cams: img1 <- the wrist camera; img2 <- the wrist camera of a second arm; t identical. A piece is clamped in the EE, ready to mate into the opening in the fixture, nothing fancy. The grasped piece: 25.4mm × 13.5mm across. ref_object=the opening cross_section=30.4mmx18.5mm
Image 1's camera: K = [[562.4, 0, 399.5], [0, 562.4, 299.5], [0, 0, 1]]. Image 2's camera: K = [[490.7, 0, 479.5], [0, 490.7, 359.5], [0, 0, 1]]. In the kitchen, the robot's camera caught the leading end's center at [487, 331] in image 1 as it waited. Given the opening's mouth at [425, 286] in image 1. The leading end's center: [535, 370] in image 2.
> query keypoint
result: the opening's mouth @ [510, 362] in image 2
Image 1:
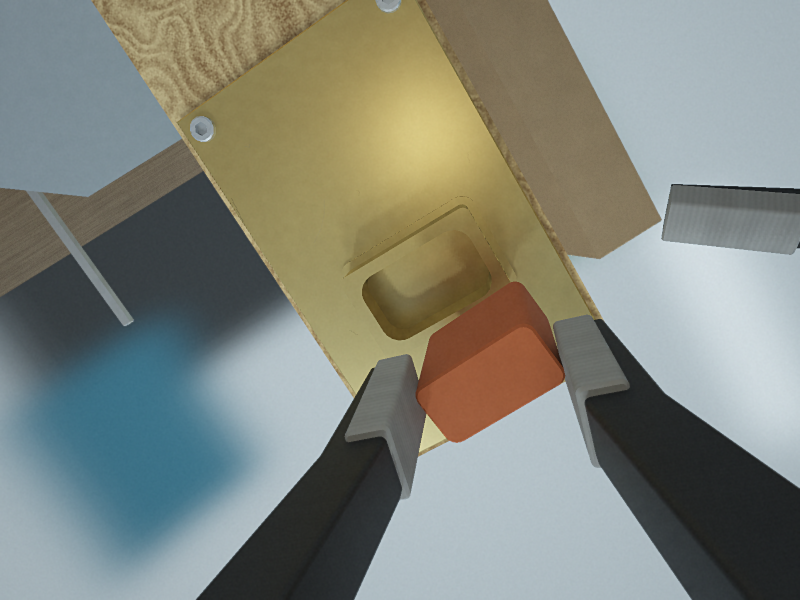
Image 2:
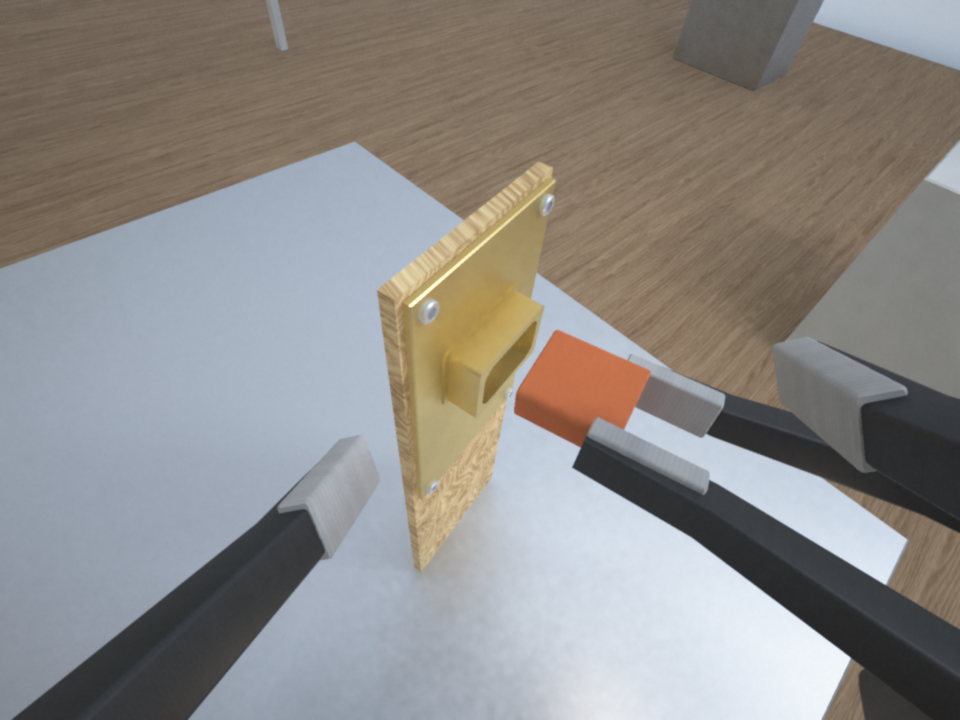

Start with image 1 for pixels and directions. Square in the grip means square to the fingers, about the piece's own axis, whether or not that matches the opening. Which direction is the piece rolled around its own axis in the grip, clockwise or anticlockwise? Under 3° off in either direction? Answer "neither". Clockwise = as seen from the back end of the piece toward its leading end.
Anticlockwise

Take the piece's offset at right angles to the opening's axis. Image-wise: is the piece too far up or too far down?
Too far down

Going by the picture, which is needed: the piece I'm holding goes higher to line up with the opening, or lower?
higher

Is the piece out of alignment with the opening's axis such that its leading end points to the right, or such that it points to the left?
Right

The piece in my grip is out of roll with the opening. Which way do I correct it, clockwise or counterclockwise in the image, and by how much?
Clockwise, by 6°.

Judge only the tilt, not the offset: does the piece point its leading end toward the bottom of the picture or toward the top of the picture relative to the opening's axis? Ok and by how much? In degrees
4° up

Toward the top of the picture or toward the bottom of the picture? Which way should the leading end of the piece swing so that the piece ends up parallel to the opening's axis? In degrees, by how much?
4° down
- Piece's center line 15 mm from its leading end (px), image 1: [487, 357]
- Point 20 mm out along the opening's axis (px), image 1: [421, 307]
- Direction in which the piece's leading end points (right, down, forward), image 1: [0.14, -0.30, 0.94]
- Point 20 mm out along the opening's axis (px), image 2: [564, 393]
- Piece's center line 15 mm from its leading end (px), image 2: [583, 393]
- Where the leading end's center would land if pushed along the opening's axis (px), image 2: [500, 350]
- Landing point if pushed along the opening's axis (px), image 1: [484, 317]

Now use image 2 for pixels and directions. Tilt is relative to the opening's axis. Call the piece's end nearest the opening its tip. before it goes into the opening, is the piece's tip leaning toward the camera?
yes

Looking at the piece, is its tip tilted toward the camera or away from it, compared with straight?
toward

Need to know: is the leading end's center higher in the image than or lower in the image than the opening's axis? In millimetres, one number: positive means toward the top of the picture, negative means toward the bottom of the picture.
1.5

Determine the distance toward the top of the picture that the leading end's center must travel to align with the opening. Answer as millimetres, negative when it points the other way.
-1.5
